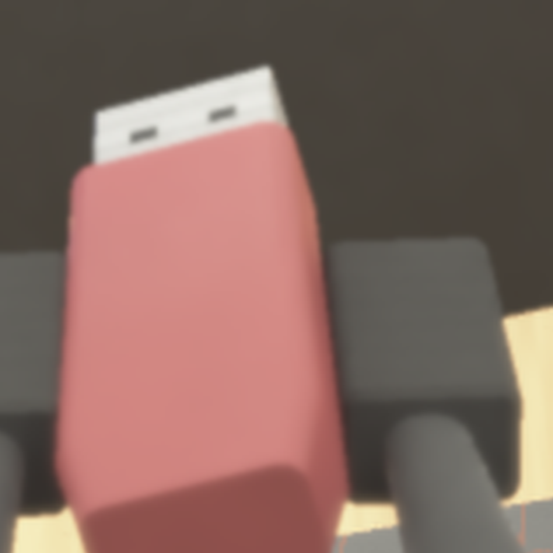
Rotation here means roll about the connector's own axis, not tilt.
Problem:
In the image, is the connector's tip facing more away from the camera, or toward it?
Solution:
Away
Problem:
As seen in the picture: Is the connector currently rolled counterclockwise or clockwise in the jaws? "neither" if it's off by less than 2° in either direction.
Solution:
Counterclockwise
